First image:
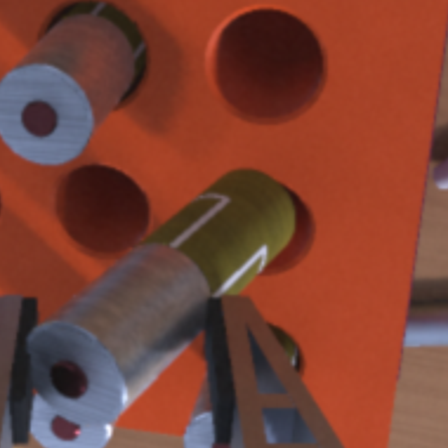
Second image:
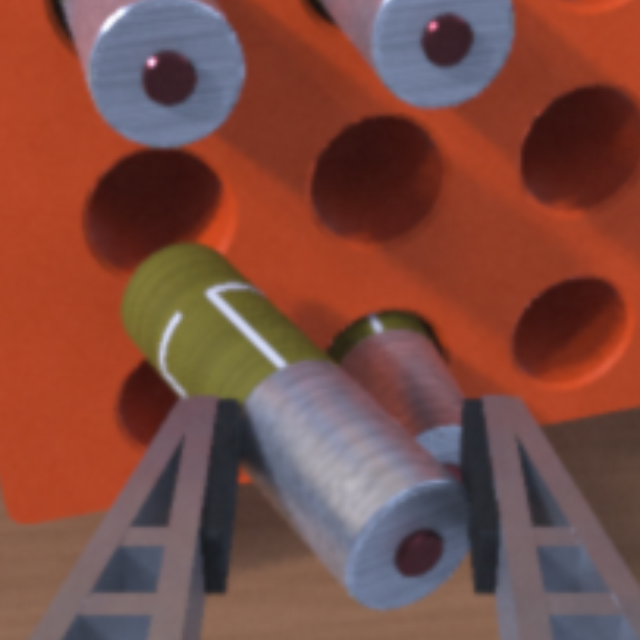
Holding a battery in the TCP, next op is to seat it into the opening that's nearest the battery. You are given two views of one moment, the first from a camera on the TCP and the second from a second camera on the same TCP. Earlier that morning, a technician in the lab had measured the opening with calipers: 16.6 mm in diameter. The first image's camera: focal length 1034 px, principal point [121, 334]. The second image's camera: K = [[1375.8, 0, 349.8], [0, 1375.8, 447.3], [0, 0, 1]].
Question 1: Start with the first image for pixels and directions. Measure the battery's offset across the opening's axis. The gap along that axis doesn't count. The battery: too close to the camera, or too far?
Too close
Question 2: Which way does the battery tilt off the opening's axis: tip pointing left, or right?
right
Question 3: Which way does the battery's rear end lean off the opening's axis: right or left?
left
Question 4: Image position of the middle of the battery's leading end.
[252, 211]
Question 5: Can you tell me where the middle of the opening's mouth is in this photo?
[258, 226]
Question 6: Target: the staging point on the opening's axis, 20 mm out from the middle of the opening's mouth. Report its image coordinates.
[236, 290]
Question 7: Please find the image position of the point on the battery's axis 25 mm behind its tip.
[173, 283]
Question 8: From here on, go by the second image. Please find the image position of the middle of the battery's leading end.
[177, 298]
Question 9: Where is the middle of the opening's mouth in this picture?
[160, 218]
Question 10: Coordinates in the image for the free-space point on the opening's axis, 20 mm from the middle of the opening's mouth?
[190, 303]
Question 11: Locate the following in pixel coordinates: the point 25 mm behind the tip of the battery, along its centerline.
[282, 408]
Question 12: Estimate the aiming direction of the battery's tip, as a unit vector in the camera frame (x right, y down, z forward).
[-0.51, -0.53, 0.68]
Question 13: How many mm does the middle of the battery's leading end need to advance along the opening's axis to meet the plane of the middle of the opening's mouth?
7.5 mm
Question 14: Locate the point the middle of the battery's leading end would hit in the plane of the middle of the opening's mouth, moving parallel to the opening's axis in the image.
[167, 267]
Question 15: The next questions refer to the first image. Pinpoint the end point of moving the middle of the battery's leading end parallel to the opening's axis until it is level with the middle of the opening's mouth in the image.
[260, 190]
